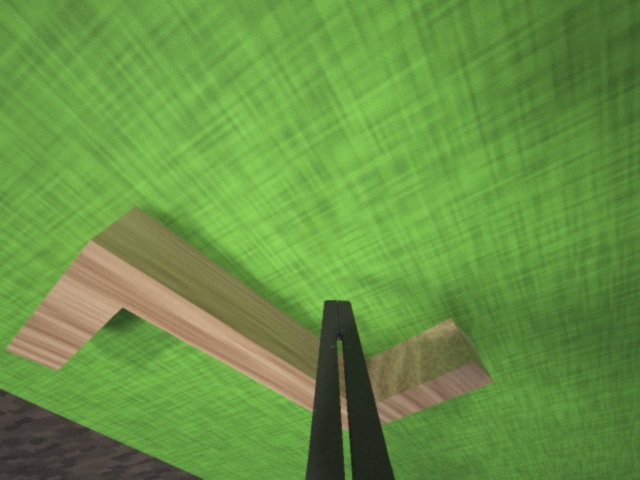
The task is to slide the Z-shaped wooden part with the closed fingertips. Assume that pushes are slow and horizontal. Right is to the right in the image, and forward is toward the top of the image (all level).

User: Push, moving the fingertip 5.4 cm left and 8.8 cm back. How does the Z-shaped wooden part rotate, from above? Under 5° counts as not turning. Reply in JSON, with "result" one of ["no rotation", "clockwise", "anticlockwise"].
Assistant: {"result": "clockwise"}

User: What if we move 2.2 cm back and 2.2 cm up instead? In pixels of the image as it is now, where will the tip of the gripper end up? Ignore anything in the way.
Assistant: (337, 383)

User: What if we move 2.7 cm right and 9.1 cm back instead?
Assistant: (375, 410)

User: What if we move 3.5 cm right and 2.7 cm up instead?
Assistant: (444, 360)

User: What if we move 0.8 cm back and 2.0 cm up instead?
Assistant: (338, 356)
